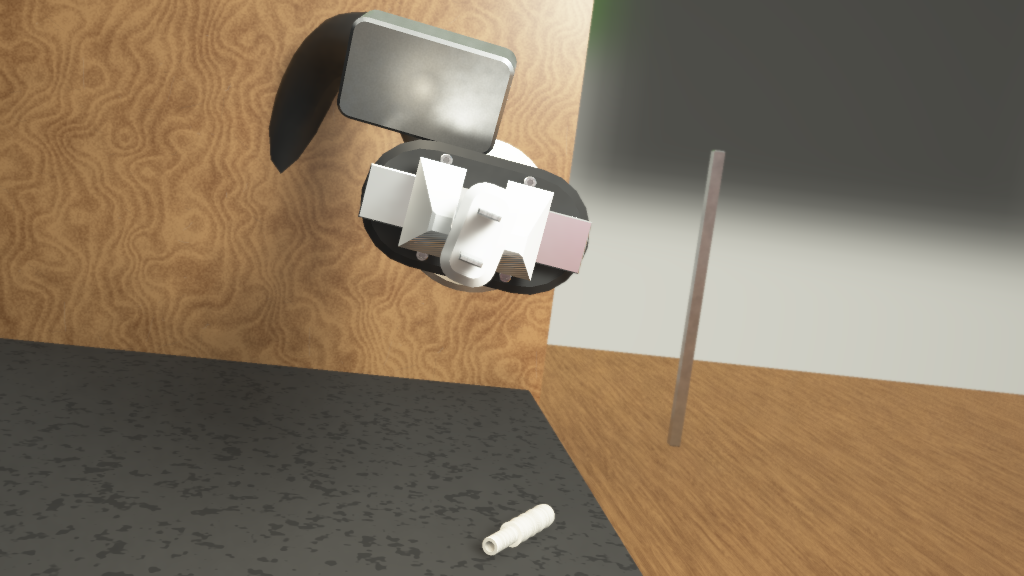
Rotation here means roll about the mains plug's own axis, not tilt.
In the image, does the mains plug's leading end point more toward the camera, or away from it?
toward
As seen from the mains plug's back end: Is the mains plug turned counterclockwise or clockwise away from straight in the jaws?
counterclockwise
